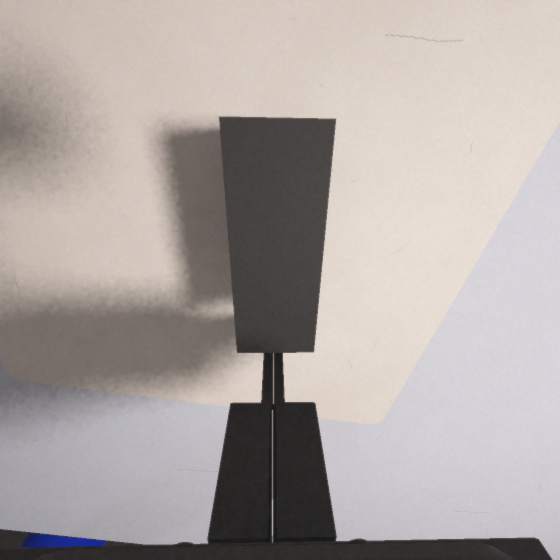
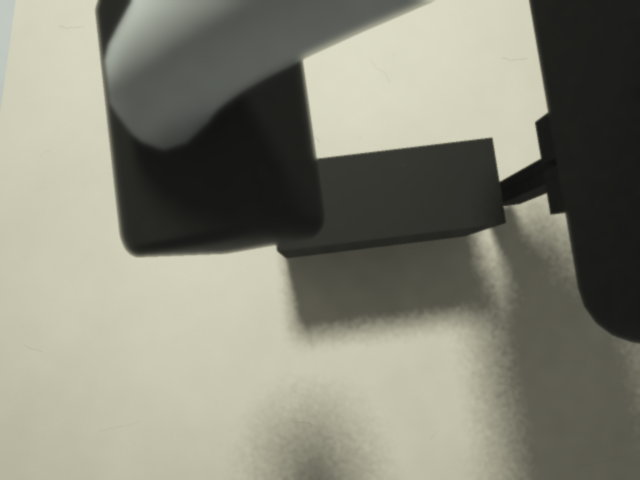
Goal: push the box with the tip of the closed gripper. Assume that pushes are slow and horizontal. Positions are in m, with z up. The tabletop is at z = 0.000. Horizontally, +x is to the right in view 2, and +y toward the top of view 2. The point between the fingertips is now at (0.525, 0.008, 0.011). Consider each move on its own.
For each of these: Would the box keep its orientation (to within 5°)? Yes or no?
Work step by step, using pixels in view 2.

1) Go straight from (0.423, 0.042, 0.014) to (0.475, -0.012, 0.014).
Center of mass: (377, 204)
Path: (274, 118) to (393, 240)
Looking along the push, its line passes 0.004 m right of the center of mass.
The fingertip meets that side 37° from head-on, so it slides along it, and the force ends up right of the center of mass.
That turns it counterclockwise.
Answer: No

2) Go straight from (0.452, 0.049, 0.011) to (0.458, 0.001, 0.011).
Center of mass: (377, 204)
Path: (340, 104) to (354, 210)
Looking along the push, its line passes 0.009 m right of the center of mass.
Pushing on the right turns it counterclockwise.
Answer: No
